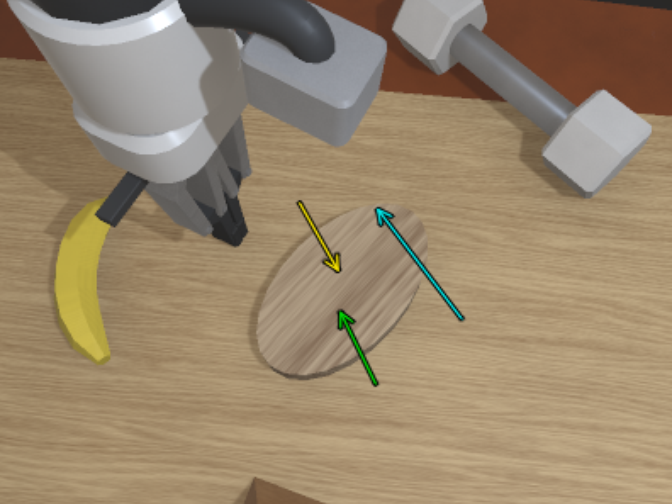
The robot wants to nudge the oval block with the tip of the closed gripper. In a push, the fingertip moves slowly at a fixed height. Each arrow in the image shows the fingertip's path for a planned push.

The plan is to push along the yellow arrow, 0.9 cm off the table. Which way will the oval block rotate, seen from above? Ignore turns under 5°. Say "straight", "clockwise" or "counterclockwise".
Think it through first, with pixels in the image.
The push goes from (299, 202) to (337, 269).
In the image, it goes mostly down.
The center of mass is at (345, 288).
The push's line passes through the center of mass.
Pushing down, through the center of mass, slides it with almost no turn.
Answer: straight
